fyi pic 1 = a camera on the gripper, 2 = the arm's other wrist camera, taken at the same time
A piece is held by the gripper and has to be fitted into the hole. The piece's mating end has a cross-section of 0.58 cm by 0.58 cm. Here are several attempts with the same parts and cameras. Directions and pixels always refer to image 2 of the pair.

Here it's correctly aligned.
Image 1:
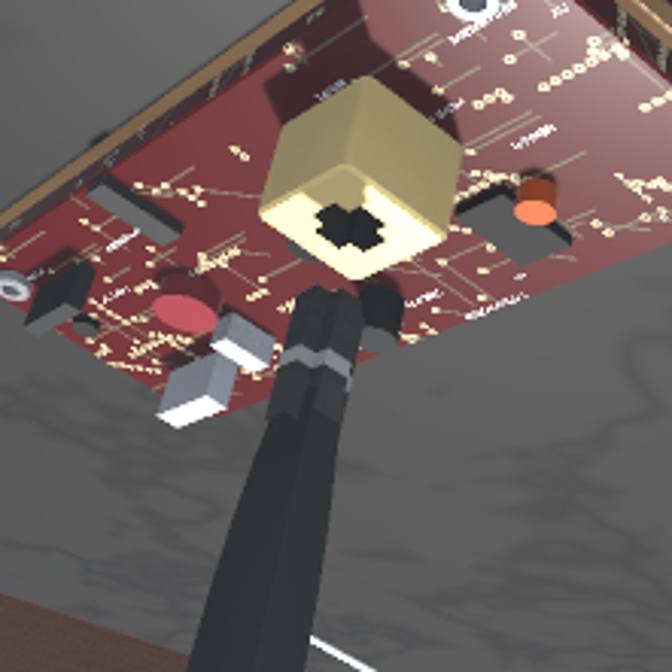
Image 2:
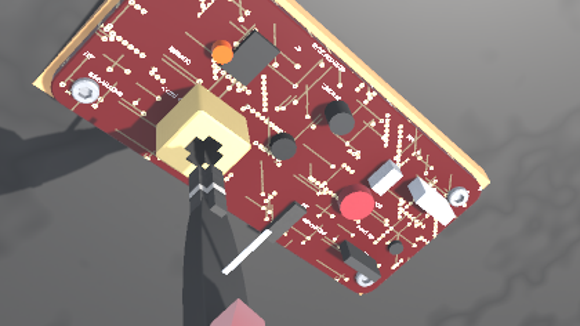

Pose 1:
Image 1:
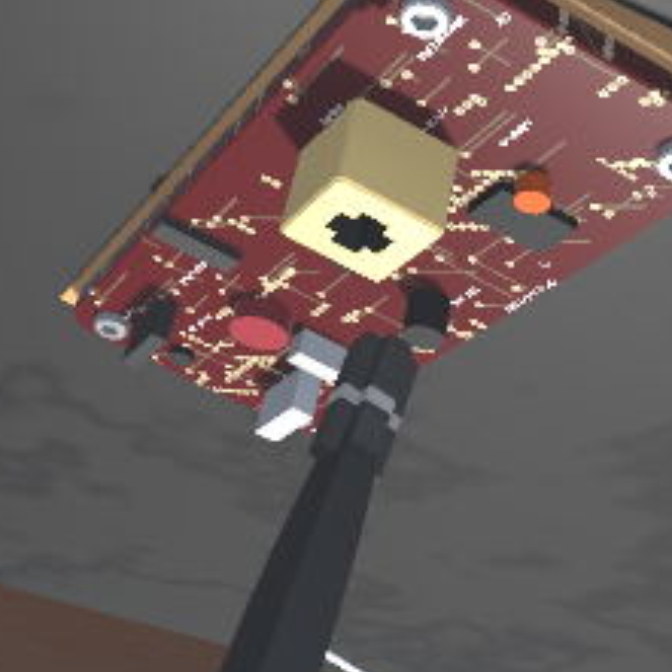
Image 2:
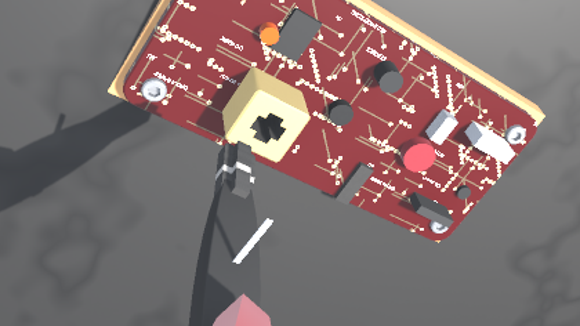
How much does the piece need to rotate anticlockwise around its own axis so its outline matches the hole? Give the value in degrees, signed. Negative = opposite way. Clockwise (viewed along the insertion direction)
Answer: -2
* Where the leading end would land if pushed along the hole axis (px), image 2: (229, 105)
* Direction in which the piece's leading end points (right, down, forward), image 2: [-0.11, -0.61, 0.78]
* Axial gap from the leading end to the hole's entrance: 17.6 mm

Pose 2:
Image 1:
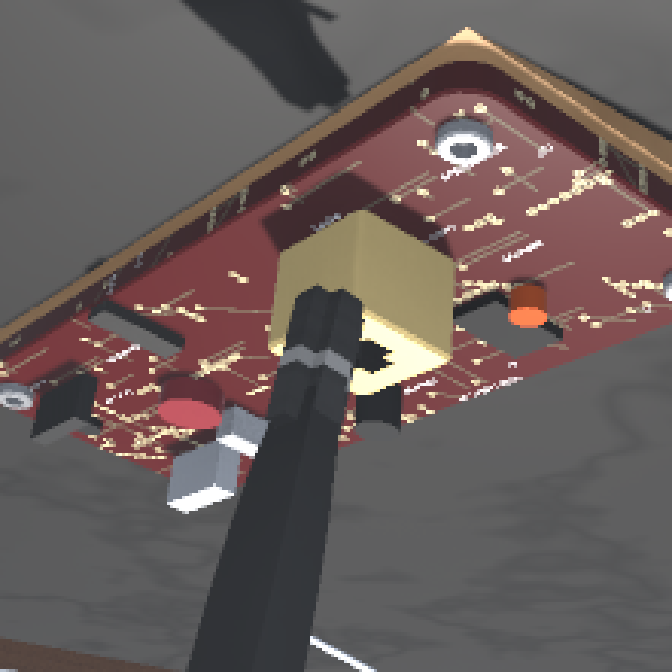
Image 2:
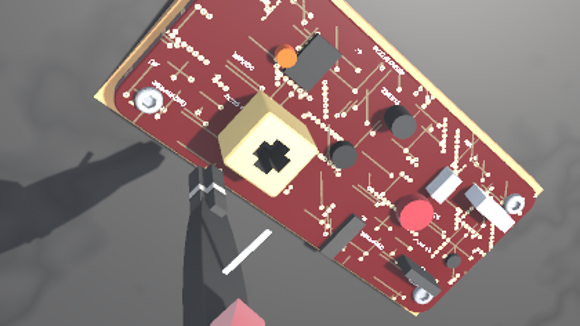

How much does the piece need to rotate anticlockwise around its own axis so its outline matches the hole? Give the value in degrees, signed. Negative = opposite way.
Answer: 0
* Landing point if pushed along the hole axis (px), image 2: (205, 172)
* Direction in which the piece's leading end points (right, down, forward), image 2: [-0.24, -0.52, 0.82]
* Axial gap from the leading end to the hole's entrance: 1.6 mm
